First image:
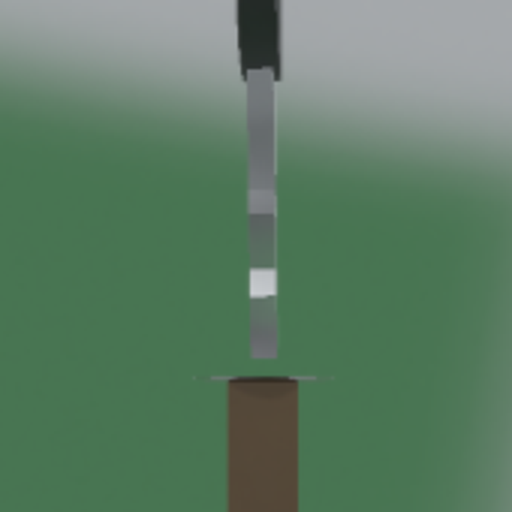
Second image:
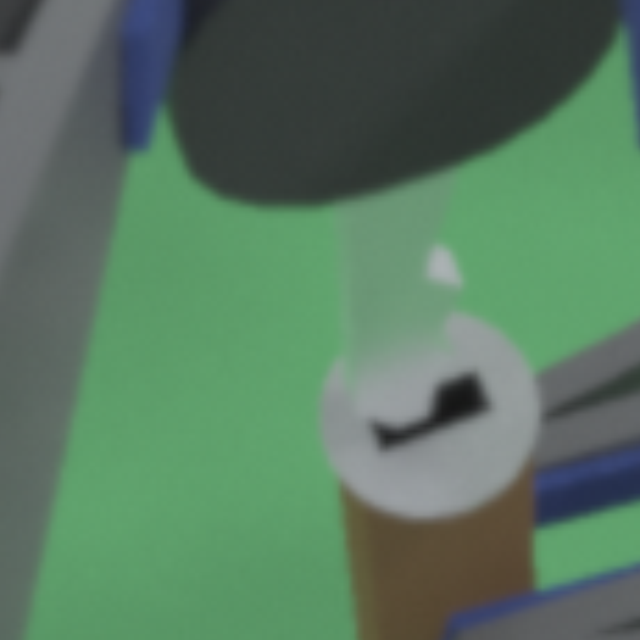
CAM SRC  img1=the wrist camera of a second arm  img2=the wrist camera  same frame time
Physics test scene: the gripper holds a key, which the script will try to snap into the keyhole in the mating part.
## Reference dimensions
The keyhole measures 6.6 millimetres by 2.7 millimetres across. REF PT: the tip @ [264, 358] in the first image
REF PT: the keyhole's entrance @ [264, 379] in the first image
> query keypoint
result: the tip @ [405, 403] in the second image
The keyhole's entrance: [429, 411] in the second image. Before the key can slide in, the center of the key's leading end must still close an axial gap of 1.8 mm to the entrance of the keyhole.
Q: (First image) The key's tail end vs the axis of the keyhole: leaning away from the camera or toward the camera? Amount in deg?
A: toward, 1°

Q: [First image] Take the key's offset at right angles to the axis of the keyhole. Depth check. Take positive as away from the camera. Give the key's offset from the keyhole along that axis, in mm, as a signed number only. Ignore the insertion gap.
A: +1.3

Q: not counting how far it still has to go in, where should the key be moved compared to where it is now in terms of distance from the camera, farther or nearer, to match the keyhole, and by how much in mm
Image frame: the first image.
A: nearer, 1.3 mm

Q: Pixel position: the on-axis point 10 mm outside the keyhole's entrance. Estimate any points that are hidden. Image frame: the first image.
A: [264, 264]

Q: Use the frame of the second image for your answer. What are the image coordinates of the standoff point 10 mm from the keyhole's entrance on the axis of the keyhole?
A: [422, 318]

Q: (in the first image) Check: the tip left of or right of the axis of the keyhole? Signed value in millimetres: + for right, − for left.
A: 0.0

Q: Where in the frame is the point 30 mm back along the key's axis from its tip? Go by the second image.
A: [396, 95]

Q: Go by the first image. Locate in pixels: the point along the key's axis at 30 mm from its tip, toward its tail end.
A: [260, 17]

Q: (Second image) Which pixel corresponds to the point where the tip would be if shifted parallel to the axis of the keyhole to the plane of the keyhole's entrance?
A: [406, 420]

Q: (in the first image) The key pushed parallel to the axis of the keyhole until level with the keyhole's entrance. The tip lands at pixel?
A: [264, 379]
